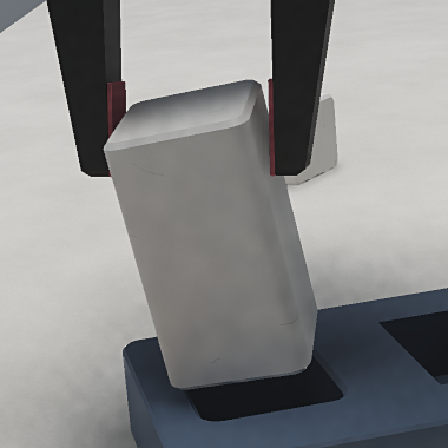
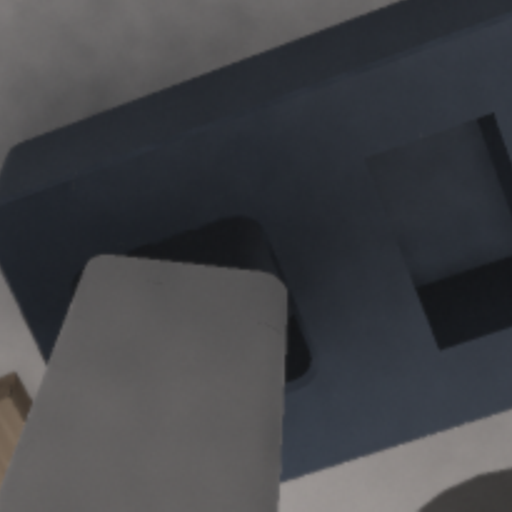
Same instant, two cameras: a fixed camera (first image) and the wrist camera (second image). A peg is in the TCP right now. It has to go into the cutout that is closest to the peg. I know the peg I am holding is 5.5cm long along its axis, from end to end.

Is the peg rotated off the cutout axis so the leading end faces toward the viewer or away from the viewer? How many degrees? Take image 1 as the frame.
away, 2°
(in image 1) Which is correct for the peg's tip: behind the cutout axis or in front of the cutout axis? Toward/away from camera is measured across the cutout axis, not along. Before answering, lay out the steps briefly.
Image 1: leading end at [247, 349], cutout at [257, 378]
Image 2: leading end at [184, 344], cutout at [195, 327]
Let g be the gap along the axis, d the offset away from image 1's camera, and s the offset to the right in image 1
s ≈ -1.5 mm
In image 1 it looks 6.0 mm out along the axis: 0.9 g + 0.43 d = 6.0
In image 2 it looks 2.2 mm out along the axis: 0.59 g - 0.8 d - 0.08 s = 2.2
Solving: g = 5.8 mm, d = 1.7 mm
=> behind
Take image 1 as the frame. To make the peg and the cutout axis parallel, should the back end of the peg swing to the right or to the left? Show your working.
Leading end at [247, 349]
50 mm back along its center line: [189, 132]
If it were straight, that would be at [228, 123]
The difference has a component of 39.3 px to the left
At about 4.88 px/mm, that's 39.3 / 4.88 = 8.1 mm
Its back end leans asin(8.1 / 50) = 9° that way, so its leading end points to the right
=> right
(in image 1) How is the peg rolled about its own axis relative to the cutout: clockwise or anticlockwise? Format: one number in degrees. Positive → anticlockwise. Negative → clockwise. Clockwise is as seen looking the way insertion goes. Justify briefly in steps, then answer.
Across its leading end, its midline runs from [186, 359] to [310, 340]
Matched to the cutout, that would run from [186, 370] to [307, 329]
So it's rolled about 22° clockwise
=> -22
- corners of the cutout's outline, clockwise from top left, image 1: [173, 361], [303, 339], [348, 395], [204, 421]
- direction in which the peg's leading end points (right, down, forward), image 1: [0.26, 0.94, 0.24]
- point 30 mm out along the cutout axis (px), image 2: [202, 484]
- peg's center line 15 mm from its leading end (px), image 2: [169, 423]
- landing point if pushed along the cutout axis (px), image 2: [184, 319]
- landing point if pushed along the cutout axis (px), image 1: [249, 375]
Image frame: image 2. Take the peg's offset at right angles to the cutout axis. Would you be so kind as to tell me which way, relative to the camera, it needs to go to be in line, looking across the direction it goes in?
Away from the camera
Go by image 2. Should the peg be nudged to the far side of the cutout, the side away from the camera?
Yes
